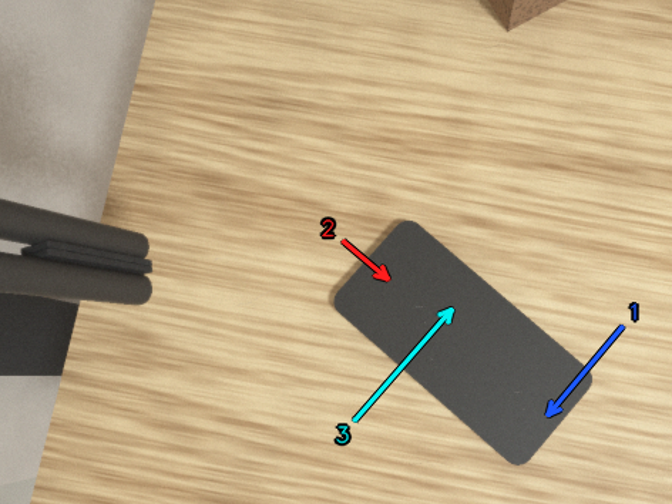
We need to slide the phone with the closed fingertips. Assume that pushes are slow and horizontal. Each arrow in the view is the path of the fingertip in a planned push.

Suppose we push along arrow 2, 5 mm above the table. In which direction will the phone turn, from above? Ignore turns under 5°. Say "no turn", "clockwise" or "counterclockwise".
no turn
